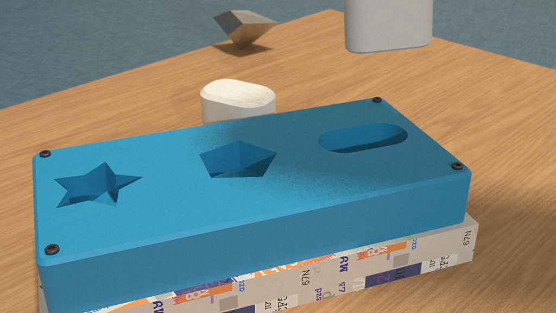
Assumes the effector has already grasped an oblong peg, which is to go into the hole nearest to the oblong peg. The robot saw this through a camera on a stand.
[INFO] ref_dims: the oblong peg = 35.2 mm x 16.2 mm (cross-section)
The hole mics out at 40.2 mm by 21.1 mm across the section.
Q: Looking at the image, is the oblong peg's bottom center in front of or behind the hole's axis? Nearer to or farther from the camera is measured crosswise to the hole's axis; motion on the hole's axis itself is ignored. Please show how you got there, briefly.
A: Bottom at (388, 46), hole at (363, 137)
Gap along the axis ≈ 38.7 mm
Pushed straight in, it lands at (381, 131)
Its miss has a component of 6.8 px away from the viewer
Scale that way ≈ 1.06 px/mm
Offset = 6.8 / 1.06 = 6.4 mm
Answer: Behind
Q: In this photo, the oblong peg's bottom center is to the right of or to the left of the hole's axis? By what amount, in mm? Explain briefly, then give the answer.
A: Bottom at (388, 46), hole at (363, 137)
Gap along the axis ≈ 38.7 mm
Pushed straight in, it lands at (381, 131)
Its miss has a component of 17.7 px to the right
Scale that way ≈ 2.34 px/mm
Offset = 17.7 / 2.34 = 7.6 mm
Answer: Right, 7.6 mm
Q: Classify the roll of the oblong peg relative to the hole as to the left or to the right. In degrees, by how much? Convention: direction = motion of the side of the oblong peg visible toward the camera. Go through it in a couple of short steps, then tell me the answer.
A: Across its bottom, its midline runs from (348, 50) to (427, 42)
Matched to the hole, that would run from (351, 52) to (423, 40)
So it's rolled about 13° to the left
Answer: Left, 13°
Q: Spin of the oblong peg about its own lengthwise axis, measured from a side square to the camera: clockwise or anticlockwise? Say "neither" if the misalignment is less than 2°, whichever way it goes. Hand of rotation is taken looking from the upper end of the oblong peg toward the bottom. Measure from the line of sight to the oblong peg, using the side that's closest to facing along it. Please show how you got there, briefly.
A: Across its bottom, its midline runs from (348, 50) to (427, 42)
Square to the camera, that would run from (347, 47) to (429, 44)
So it's rolled about 15° anticlockwise
Answer: Anticlockwise
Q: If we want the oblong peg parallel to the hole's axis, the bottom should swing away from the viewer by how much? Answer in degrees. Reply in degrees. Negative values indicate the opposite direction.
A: 4
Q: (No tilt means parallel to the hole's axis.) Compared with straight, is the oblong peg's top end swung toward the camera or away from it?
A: The top end is swung away from the camera.
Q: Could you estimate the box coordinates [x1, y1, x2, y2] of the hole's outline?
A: [318, 122, 407, 152]
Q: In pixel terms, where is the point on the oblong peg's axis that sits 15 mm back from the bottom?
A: (388, 9)
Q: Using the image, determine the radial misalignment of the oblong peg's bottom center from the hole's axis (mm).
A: 9.9 mm
